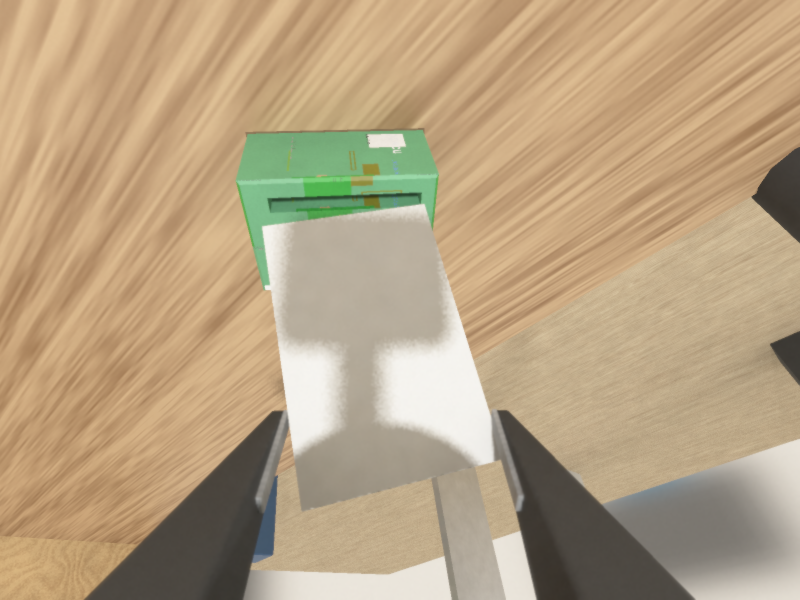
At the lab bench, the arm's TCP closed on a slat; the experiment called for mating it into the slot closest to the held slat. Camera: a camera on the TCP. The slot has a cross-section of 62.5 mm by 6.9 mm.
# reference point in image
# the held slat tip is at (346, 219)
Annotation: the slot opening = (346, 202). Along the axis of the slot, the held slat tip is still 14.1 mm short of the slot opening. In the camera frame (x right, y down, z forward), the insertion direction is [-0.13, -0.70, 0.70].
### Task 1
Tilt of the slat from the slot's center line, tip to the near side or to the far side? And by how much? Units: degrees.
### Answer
Near side, 21°

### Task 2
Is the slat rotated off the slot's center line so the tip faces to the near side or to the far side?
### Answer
Near side

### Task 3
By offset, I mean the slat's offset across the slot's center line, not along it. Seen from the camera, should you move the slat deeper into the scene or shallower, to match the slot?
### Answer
Deeper

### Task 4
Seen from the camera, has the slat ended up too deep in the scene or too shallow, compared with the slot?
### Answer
Too shallow

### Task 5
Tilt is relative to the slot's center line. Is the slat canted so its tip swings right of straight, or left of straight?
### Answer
Left

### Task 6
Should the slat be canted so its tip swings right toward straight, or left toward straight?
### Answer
Right
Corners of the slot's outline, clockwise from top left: (267, 198), (421, 192), (420, 206), (270, 212)
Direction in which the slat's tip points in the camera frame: [-0.23, -0.90, 0.38]
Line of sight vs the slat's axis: 56°
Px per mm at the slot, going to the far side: 2.1
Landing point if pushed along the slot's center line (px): (344, 199)
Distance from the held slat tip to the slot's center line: 0.0016 m
